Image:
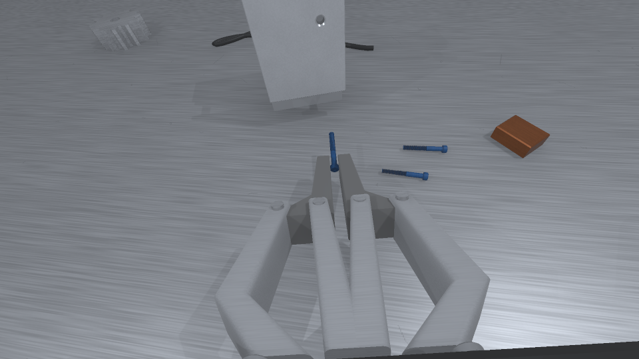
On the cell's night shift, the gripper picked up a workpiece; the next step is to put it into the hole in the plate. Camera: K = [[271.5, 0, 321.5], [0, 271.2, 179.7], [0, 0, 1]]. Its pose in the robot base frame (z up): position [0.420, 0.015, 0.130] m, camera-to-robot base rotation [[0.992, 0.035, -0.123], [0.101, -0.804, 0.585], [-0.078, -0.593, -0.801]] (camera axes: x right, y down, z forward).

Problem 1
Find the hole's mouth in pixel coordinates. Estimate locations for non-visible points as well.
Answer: (320, 20)
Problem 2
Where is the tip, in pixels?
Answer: (331, 133)
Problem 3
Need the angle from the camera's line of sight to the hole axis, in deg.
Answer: 24
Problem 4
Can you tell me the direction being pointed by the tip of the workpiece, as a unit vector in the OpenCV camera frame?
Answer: [-0.05, -0.83, 0.55]
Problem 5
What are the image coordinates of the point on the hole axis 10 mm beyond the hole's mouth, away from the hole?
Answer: (323, 29)
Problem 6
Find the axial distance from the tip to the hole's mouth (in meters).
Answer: 0.035
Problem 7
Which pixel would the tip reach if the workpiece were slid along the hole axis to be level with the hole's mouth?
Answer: (321, 96)
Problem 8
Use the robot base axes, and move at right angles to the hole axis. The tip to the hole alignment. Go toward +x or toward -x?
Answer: +x
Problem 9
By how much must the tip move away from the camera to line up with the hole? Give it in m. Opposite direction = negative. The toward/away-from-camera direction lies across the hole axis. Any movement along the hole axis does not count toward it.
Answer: -0.045
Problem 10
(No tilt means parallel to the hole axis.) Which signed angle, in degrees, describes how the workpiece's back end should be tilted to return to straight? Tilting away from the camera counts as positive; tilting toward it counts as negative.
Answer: -2°
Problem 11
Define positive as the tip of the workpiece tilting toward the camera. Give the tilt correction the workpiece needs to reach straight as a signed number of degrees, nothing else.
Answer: -2
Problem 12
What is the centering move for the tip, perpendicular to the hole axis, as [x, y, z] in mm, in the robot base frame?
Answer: [2.9, 0.8, 46.1]
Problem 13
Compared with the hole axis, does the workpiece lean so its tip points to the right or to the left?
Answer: right
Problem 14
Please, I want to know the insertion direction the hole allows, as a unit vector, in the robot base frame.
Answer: [-0.26, 0.97, 0.00]
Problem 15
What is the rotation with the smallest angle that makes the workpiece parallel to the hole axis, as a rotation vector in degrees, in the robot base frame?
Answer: [-3, -1, 7]
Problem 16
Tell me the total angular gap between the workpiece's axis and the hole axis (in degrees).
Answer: 7
